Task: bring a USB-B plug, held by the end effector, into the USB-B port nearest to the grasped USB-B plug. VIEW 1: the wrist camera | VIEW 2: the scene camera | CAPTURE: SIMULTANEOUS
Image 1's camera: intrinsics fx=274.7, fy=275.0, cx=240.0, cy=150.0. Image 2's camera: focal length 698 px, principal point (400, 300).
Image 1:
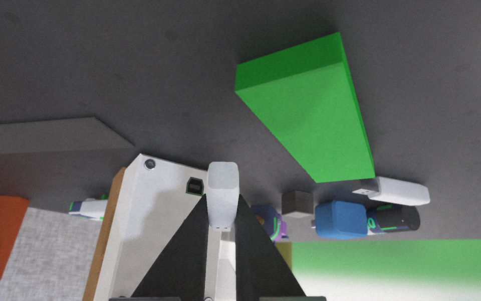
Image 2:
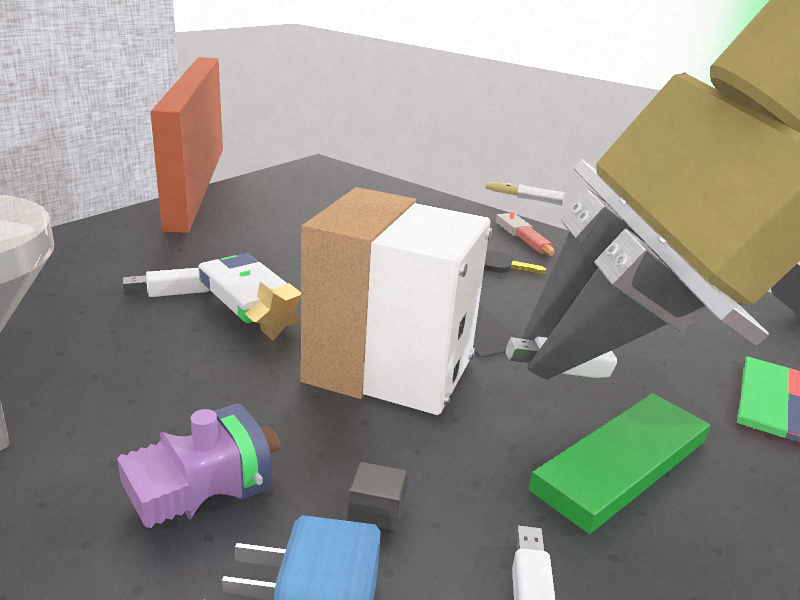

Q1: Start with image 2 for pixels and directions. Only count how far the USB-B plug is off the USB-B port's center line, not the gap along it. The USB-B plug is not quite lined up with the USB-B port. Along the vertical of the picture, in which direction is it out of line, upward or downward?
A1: Downward
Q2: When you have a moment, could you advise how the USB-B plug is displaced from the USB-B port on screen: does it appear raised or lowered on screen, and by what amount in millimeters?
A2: Lowered, 4.4 mm
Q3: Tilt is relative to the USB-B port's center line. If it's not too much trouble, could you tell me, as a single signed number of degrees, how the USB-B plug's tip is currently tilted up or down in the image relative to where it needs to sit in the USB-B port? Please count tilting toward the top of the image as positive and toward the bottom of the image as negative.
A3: -5°
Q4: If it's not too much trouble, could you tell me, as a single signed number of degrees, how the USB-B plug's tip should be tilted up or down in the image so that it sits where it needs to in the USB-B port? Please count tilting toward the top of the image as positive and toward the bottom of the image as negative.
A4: +5°
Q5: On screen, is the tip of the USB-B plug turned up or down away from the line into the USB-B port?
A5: down
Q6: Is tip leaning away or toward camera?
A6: toward
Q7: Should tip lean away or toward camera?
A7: away
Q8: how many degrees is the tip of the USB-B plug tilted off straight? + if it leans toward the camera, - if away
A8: +32°
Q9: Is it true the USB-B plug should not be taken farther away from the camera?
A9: No
